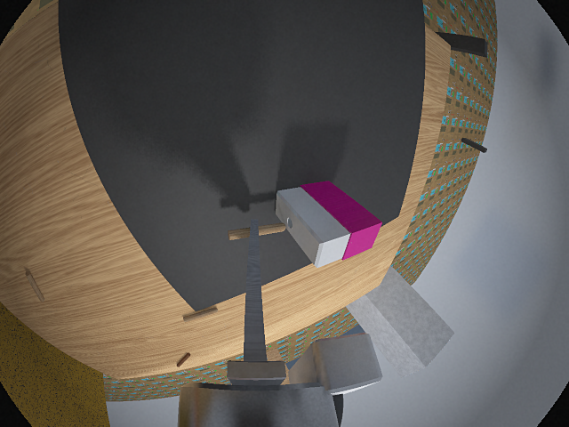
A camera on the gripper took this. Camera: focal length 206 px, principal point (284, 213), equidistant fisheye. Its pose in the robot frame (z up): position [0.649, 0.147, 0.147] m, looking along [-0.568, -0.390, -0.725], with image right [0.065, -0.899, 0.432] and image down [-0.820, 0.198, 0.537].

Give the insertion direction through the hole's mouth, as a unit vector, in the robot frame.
[0.00, -1.00, 0.00]
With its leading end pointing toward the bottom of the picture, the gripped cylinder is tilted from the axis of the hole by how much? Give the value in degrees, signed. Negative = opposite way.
+4
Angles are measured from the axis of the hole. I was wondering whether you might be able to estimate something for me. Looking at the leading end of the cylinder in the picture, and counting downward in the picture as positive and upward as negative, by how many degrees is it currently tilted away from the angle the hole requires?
+4°
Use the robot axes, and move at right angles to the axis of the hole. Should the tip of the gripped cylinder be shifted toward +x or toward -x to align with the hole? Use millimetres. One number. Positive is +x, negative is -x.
+8.3
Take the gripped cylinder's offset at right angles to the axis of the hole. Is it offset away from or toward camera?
Away
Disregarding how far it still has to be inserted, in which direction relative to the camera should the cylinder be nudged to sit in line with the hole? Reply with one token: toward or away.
toward
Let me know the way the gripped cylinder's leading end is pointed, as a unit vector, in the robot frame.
[-0.07, -1.00, 0.03]
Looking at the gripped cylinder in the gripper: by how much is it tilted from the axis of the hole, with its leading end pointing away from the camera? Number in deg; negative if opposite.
+1
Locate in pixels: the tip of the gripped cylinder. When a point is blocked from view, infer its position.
(285, 226)
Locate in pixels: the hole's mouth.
(289, 223)
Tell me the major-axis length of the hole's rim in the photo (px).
10 px
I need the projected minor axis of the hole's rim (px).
4 px
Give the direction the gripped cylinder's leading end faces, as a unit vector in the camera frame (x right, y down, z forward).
[0.91, -0.12, 0.40]
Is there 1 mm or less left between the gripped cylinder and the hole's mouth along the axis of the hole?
yes
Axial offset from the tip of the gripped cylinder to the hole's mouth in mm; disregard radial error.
0.2 mm
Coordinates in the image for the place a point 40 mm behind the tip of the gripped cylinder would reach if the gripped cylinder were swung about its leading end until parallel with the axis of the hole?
(240, 237)
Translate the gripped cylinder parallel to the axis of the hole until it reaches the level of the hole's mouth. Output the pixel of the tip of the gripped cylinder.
(285, 226)
